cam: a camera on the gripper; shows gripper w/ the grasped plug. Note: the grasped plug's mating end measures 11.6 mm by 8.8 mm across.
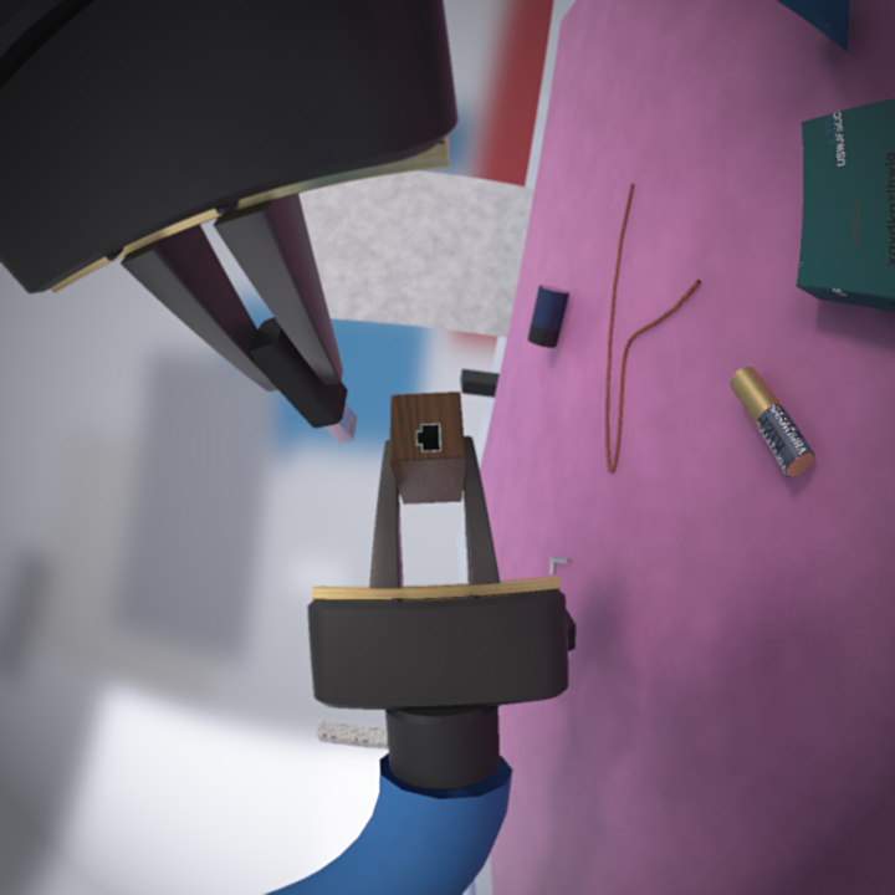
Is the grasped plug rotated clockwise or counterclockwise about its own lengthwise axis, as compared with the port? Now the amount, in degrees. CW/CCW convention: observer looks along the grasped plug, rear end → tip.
clockwise, 2°
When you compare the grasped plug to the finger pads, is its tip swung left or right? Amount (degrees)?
right, 10°
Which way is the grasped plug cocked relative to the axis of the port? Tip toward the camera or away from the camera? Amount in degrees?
toward, 11°
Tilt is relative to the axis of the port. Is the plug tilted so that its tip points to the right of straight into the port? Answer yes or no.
yes
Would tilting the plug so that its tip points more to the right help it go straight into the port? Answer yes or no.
no
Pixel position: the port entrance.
(430, 437)
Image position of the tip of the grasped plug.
(348, 430)
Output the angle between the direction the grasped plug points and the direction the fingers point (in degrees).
12°
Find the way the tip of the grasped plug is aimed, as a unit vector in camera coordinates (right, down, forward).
[0.29, 0.52, 0.81]
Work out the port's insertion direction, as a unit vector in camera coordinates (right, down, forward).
[0.00, 0.44, 0.90]
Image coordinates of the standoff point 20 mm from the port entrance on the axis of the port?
(428, 413)
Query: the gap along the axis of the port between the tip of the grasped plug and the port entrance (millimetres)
12.8 mm
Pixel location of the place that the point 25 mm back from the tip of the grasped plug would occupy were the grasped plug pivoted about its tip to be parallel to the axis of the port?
(333, 396)
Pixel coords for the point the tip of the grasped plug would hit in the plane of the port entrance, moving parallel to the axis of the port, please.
(354, 444)
